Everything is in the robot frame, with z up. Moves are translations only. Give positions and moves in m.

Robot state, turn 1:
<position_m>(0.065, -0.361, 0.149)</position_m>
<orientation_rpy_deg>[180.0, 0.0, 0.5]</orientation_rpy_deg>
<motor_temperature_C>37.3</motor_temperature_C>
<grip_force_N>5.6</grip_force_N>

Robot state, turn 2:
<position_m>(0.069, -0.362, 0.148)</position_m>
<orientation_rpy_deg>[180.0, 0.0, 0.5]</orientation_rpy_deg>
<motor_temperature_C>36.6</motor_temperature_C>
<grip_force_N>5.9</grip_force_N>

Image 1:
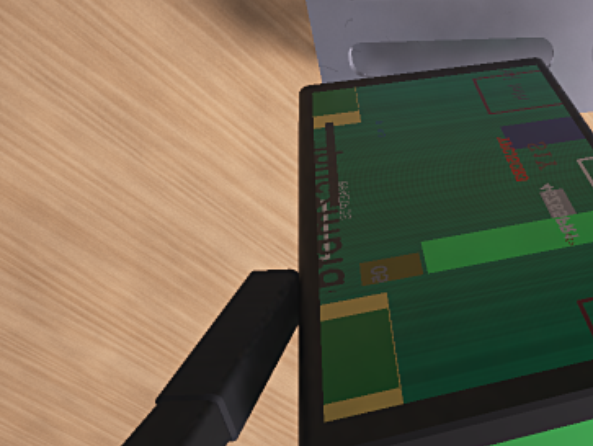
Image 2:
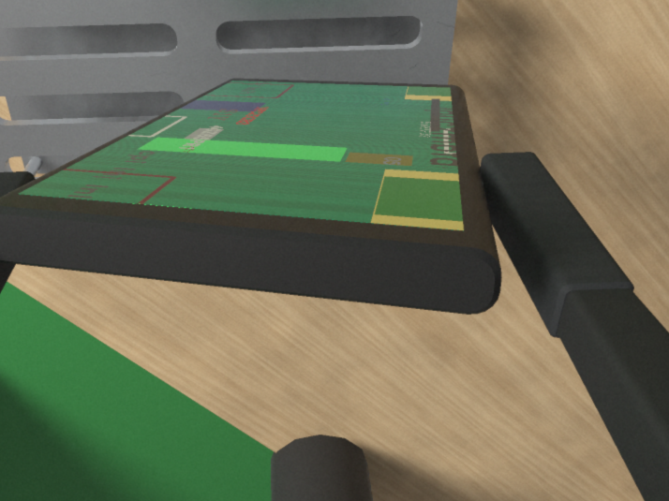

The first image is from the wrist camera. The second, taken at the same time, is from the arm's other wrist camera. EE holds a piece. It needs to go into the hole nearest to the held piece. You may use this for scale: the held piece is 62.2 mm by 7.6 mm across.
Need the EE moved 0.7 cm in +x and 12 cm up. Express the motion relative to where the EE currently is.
(0.007, 0.000, 0.120)
